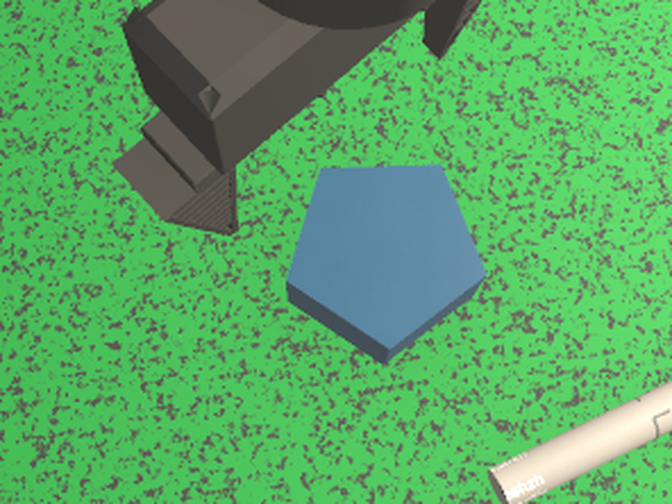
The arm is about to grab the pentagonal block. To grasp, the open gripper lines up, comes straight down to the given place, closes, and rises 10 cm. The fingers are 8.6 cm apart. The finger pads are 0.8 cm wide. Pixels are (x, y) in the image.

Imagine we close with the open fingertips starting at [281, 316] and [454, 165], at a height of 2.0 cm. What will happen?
It's held firmly, and lifts cleanly.
